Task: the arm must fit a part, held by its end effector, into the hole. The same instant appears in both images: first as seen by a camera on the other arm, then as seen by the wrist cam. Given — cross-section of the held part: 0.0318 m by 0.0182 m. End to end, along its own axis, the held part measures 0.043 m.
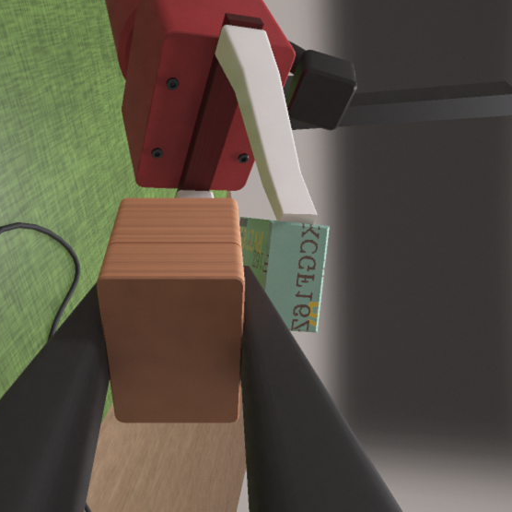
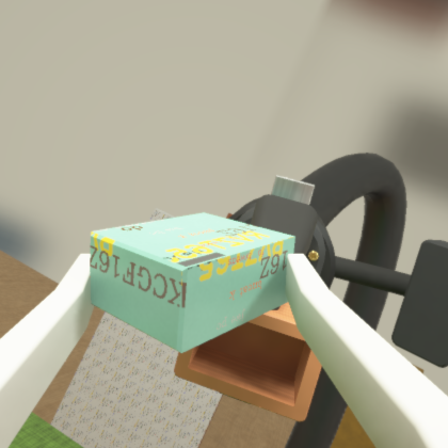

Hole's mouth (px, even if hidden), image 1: [181, 268]
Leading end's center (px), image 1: [294, 277]
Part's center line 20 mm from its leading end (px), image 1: [275, 269]
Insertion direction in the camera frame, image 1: [0.00, 0.54, -0.84]
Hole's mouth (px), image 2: [248, 356]
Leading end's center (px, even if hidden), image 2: [244, 254]
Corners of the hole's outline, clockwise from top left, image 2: [204, 307], [313, 343], [294, 406], [187, 368]
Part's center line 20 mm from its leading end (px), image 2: [198, 267]
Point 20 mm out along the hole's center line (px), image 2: [240, 386]
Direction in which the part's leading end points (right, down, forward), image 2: [0.67, -0.08, 0.74]
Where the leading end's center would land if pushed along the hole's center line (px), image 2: [247, 248]
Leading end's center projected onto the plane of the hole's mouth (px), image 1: [298, 294]
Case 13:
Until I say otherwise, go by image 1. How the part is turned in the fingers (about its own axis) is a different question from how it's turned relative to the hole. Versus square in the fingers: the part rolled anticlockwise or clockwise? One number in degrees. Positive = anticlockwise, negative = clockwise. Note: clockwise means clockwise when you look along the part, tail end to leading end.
-6
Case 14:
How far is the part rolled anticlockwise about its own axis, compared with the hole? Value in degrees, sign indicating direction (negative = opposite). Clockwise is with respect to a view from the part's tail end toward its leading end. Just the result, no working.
8
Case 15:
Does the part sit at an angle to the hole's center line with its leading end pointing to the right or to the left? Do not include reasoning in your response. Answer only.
Right
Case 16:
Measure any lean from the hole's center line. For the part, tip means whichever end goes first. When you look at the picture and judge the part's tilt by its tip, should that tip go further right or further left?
The tip should go further left.
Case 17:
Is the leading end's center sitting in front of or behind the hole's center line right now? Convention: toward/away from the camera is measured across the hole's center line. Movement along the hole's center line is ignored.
Behind
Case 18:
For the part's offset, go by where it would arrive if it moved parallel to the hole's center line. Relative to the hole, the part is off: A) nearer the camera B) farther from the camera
B
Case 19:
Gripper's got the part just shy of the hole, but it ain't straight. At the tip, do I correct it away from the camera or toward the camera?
Away
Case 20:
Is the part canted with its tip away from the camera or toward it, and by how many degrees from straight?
Tip toward the camera, 27°
